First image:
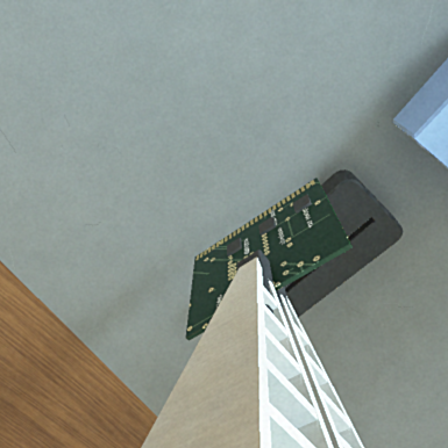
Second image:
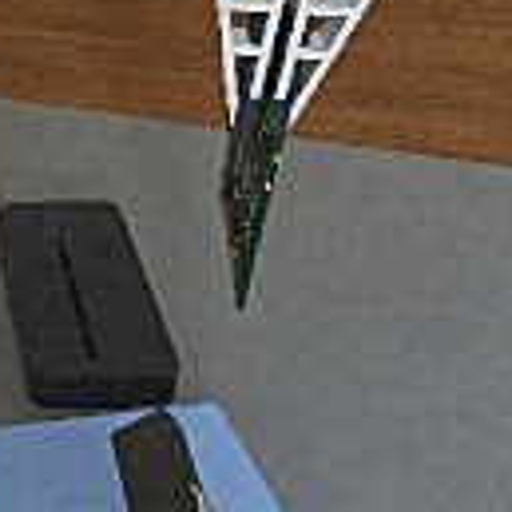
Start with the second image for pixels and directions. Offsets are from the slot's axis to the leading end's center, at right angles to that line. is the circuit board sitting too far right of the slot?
yes
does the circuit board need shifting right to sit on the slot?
no
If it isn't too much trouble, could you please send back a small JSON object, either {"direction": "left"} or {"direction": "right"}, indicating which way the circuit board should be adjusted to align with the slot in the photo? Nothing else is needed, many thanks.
{"direction": "left"}
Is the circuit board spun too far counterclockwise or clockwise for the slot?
Clockwise
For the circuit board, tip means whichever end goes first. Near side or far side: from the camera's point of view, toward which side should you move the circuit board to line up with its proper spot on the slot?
Near side
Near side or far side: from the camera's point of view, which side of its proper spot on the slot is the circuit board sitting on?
Far side
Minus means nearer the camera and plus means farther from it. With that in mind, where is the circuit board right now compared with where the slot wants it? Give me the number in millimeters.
+14.8 mm
